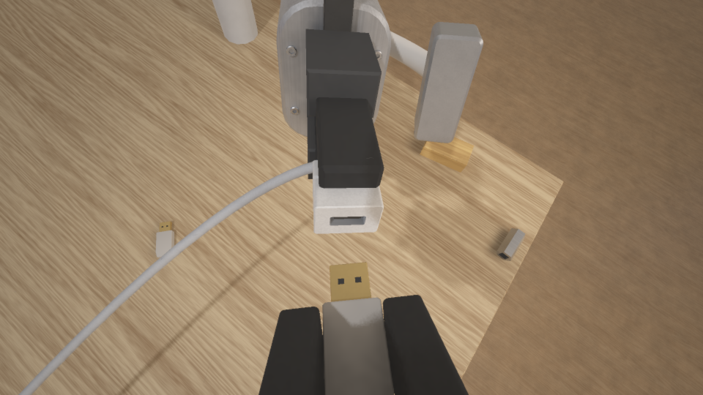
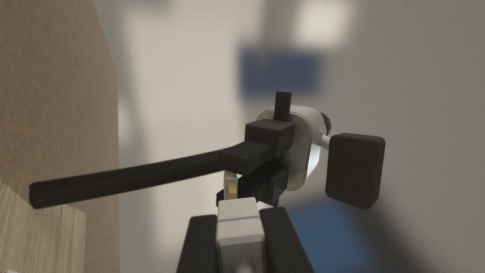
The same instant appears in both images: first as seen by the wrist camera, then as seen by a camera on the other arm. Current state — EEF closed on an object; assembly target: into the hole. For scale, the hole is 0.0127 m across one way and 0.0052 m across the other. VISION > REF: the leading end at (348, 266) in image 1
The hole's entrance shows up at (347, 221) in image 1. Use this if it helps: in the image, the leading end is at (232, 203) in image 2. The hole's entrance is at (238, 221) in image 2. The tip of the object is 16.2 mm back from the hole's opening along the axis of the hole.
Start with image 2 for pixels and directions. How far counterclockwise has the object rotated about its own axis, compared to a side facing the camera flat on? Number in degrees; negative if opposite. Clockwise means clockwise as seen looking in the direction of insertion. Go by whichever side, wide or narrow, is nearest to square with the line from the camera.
9

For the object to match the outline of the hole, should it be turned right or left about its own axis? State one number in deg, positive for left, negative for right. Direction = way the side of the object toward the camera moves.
8

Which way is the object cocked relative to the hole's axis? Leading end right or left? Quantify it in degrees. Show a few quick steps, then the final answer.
Leading end at (232, 203)
30 mm back along its center line: (229, 178)
If it were straight, that would be at (231, 177)
The difference has a component of 1.7 px left
At about 1.52 px/mm, that's 1.7 / 1.52 = 1.1 mm
Its rear end leans asin(1.1 / 30) = 2° that way, so its leading end points right
Answer: right, 2°

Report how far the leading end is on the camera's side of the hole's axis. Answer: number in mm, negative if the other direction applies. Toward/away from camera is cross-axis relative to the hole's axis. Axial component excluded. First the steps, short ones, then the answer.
Image 2: leading end at (232, 203), hole at (238, 221)
Image 1: leading end at (348, 266), hole at (347, 221)
Let g be the gap along the axis, d the offset away from image 2's camera, and s the offset to the right in image 2
s ≈ -2.4 mm
In image 2 it looks 9.0 mm out along the axis: 0.61 g - 0.79 d - 0.02 s = 9.0
In image 1 it looks -1.4 mm across the axis (right is positive): -0.99 d + 0.14 s = -1.4
Solving: g = 16.1 mm, d = 1.1 mm
Answer: -1.1

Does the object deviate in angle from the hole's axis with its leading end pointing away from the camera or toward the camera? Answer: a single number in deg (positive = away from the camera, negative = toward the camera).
-1

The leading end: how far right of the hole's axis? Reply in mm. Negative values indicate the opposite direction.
-2.4

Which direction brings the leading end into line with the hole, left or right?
right

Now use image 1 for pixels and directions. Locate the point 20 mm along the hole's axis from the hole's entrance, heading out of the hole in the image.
(353, 273)

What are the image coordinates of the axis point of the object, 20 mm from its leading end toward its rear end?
(354, 331)

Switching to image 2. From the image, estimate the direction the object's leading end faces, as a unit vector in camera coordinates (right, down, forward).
[0.11, 0.25, -0.96]

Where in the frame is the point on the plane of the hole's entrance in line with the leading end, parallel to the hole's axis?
(233, 224)

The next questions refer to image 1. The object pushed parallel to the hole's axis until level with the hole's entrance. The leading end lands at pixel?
(344, 225)
